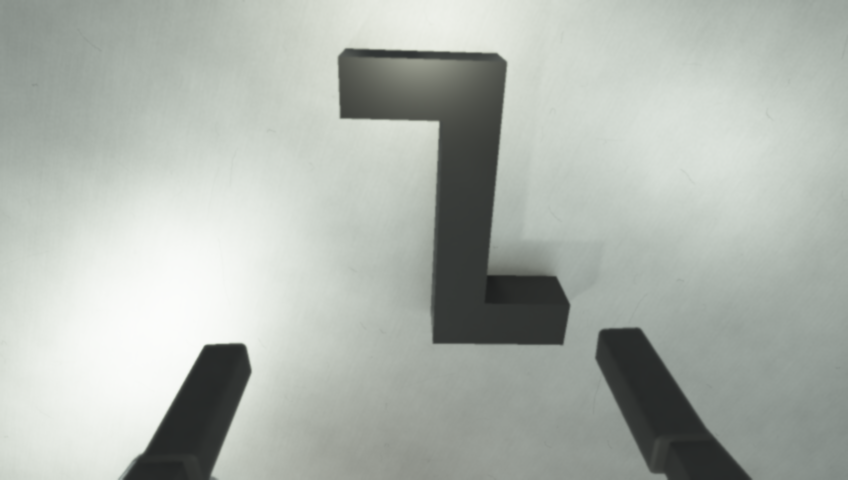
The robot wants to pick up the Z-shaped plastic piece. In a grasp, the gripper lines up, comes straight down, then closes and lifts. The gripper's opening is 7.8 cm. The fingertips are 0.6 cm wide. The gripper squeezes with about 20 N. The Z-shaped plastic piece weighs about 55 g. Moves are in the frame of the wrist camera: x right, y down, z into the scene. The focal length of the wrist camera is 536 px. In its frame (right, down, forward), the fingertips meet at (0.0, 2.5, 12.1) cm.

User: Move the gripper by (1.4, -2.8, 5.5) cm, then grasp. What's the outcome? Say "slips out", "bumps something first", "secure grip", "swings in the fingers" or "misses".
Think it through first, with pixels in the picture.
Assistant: Open fingertips: (347, 235) and (585, 226)
Their height above the table: 2.4 cm
Way in: clear.
Between the pads: nothing. They close 0.3 cm short of it.
Answer: misses
